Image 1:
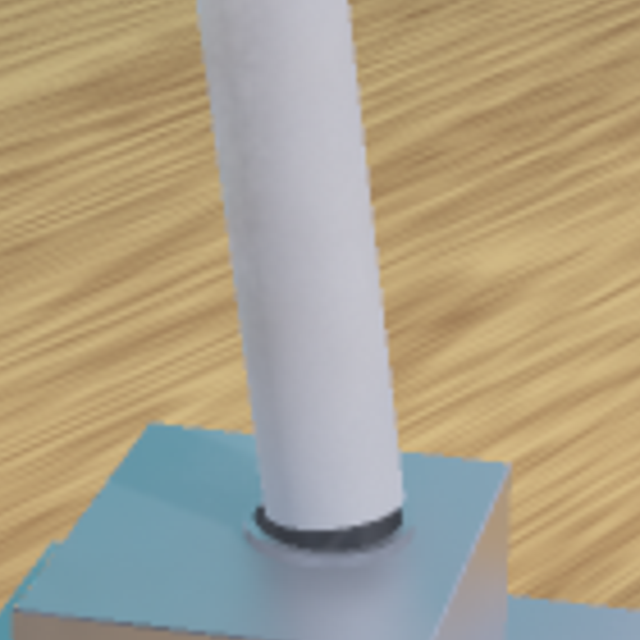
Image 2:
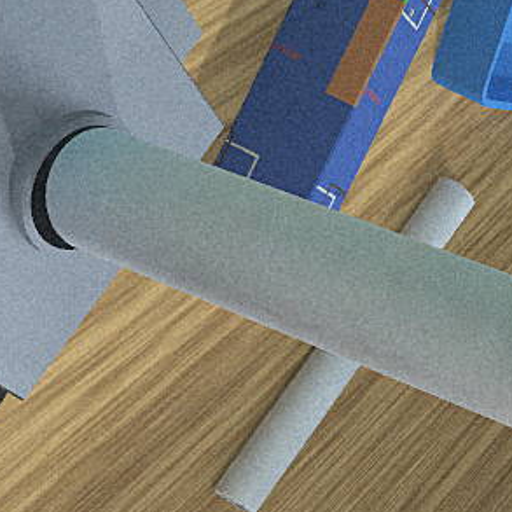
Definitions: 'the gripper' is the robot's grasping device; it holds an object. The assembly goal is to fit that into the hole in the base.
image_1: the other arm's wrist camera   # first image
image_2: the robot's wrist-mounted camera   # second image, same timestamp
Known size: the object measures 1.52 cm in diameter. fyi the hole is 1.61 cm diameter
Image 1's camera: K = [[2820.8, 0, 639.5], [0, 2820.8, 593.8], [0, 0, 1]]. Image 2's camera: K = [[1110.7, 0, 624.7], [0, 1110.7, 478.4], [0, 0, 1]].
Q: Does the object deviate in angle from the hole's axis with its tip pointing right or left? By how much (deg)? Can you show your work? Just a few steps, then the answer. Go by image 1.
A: Tip at (334, 503)
50 mm back along its center line: (278, 49)
If it were straight, that would be at (335, 59)
The difference has a component of 57.2 px left
At about 9.94 px/mm, that's 57.2 / 9.94 = 5.8 mm
Its tail end leans asin(5.8 / 50) = 7° that way, so its tip points right
So: 7 deg right

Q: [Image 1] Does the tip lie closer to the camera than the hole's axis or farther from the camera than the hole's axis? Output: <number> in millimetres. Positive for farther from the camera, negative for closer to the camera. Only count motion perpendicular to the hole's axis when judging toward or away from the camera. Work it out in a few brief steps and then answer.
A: Image 1: tip at (334, 503), hole at (328, 516)
Image 2: tip at (98, 190), hole at (84, 188)
Let g be the gap along the axis, d the offset away from image 1's camera, and s the offset to the right in image 1
s ≈ 0.6 mm
In image 1 it looks 1.4 mm out along the axis: 0.89 g + 0.46 d = 1.4
In image 2 it looks -0.7 mm across the axis (down is positive): -1.0 d - 0.03 s = -0.7
Solving: g = 1.2 mm, d = 0.7 mm
So: 0.7

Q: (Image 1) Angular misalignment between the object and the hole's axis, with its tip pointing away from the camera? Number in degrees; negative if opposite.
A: -6
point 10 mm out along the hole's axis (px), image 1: (328, 433)
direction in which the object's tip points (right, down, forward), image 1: [0.07, 0.91, 0.40]
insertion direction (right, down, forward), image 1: [-0.05, 0.88, 0.48]
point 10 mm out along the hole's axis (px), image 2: (149, 223)
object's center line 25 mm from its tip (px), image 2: (259, 252)
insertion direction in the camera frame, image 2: [-0.87, -0.46, 0.18]
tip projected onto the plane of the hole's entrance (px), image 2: (90, 185)
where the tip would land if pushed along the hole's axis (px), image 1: (334, 513)
